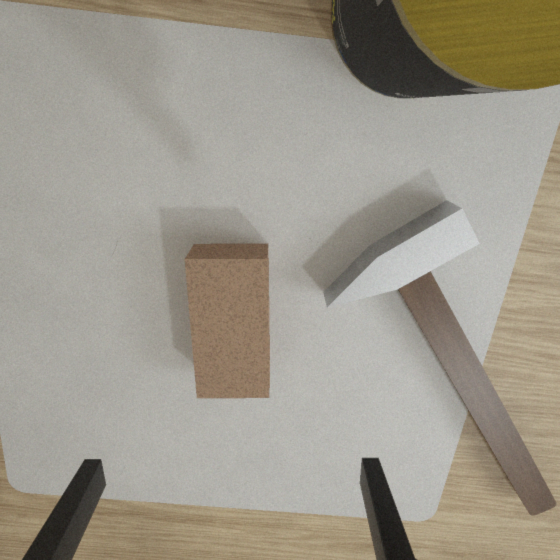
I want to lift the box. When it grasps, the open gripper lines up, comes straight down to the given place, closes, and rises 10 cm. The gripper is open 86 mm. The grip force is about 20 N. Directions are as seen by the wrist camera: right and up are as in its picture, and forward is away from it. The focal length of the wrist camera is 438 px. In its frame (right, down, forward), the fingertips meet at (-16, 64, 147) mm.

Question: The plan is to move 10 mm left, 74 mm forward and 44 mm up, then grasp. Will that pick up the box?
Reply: No.

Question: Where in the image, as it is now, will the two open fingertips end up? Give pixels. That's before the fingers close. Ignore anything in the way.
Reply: (142, 319) and (313, 318)

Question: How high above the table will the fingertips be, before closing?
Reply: 31 mm

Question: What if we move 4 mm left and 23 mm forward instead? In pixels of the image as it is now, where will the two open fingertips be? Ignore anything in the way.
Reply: (115, 446) and (338, 445)

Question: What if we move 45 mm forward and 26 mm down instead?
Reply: (145, 486) and (341, 485)

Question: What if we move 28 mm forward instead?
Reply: (132, 441) and (347, 440)

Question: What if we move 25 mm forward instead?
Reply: (130, 444) and (348, 442)

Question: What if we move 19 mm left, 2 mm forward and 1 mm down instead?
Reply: (51, 474) and (304, 472)

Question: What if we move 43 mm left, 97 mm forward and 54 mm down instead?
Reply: (95, 492) and (250, 491)
